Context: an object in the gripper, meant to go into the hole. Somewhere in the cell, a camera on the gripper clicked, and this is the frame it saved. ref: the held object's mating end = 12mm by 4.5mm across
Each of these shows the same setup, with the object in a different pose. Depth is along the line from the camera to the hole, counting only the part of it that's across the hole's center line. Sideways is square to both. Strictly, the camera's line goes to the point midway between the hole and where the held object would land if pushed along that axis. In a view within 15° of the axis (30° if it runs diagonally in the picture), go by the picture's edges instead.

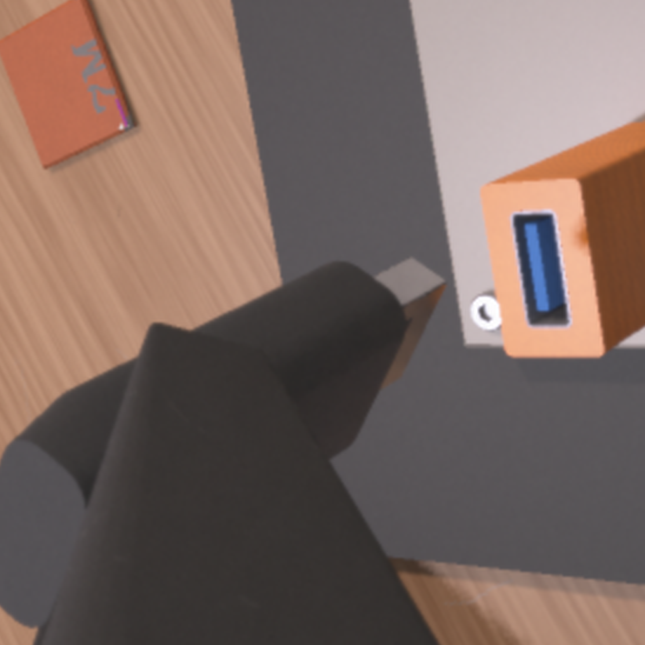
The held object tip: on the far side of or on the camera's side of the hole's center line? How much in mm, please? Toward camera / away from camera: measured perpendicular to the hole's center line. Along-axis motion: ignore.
1 mm to the far side
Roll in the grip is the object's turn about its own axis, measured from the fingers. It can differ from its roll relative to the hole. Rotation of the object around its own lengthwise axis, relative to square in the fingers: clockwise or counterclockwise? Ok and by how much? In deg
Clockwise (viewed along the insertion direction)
0°
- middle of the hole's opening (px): (541, 269)
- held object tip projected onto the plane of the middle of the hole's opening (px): (525, 257)
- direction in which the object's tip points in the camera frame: [0.62, -0.27, 0.74]

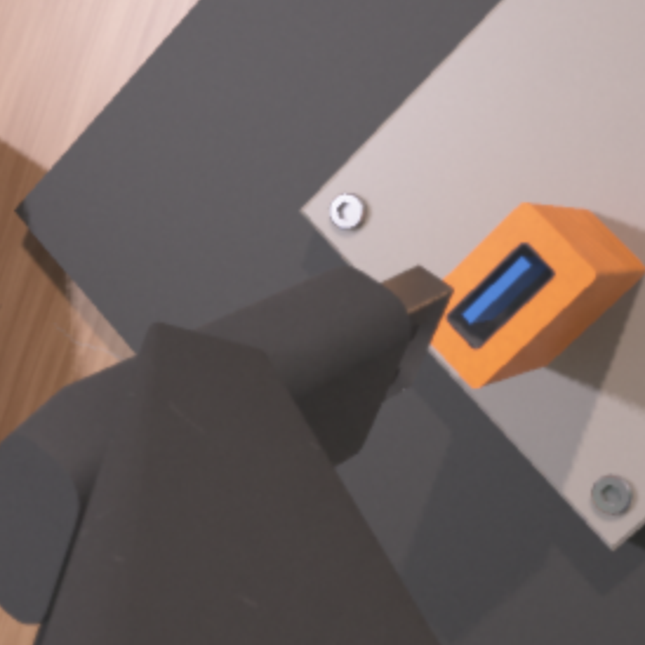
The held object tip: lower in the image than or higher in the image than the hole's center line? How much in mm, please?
2 mm lower
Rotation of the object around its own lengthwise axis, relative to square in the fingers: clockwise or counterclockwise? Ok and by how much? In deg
2° counterclockwise
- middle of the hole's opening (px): (499, 296)
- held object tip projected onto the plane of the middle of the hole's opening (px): (492, 313)
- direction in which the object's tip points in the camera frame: [0.64, -0.25, 0.73]

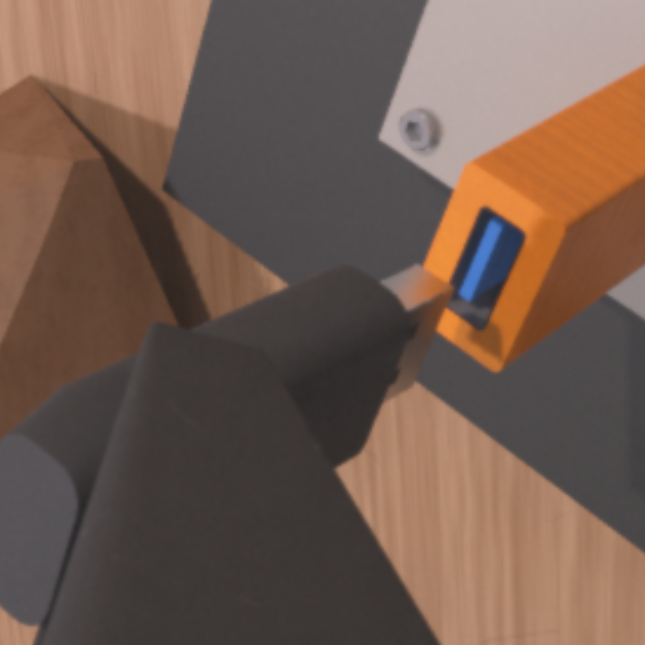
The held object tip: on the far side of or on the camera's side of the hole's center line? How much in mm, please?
4 mm to the far side
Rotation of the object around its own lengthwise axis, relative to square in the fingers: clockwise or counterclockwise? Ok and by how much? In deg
3° counterclockwise
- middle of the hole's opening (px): (482, 269)
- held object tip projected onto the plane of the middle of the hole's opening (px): (462, 295)
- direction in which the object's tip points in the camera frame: [0.64, -0.25, 0.73]

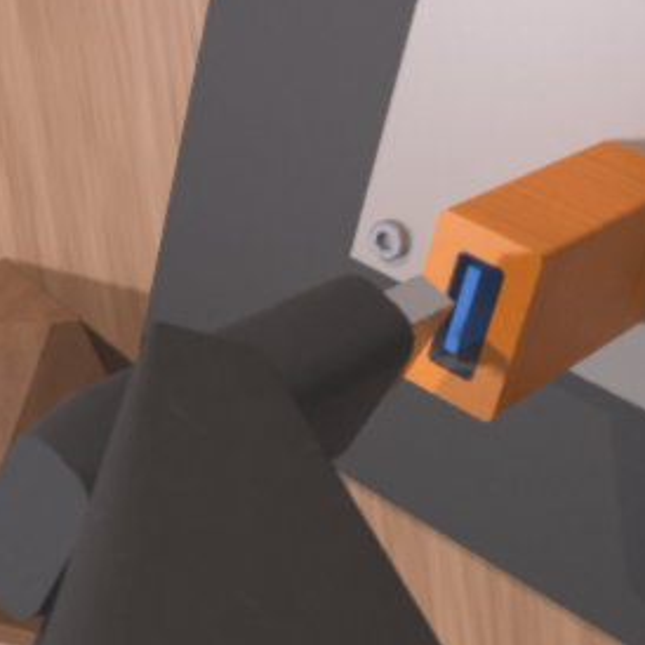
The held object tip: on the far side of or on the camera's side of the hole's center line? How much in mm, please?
1 mm to the far side
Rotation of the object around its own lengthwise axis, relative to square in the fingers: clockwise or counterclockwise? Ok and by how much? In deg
7° clockwise
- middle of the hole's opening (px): (465, 316)
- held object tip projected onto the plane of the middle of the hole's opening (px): (452, 308)
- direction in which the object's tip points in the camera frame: [0.63, -0.23, 0.74]
